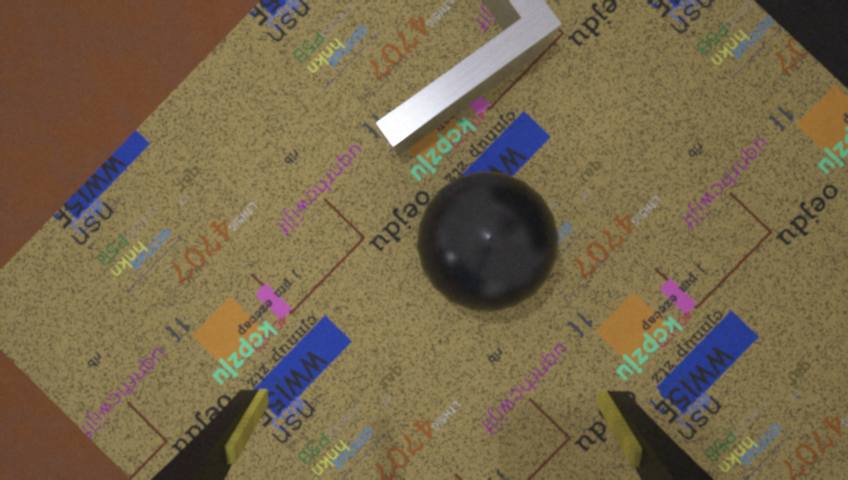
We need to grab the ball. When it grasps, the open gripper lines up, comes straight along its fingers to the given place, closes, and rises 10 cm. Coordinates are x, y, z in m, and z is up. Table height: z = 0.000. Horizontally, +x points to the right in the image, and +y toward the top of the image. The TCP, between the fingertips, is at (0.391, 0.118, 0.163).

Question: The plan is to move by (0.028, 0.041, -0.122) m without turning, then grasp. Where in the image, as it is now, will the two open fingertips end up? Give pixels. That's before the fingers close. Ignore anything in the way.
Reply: (400, 244) and (576, 244)

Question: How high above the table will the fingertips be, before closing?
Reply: 0.041 m

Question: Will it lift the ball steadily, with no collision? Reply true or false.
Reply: true

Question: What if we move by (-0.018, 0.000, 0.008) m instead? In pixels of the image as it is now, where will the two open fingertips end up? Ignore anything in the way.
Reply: (188, 404) and (535, 405)

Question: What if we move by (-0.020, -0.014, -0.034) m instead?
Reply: (241, 407) and (505, 409)

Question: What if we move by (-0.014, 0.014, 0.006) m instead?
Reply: (207, 348) and (550, 349)

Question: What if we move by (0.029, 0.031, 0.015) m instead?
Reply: (368, 283) and (738, 283)
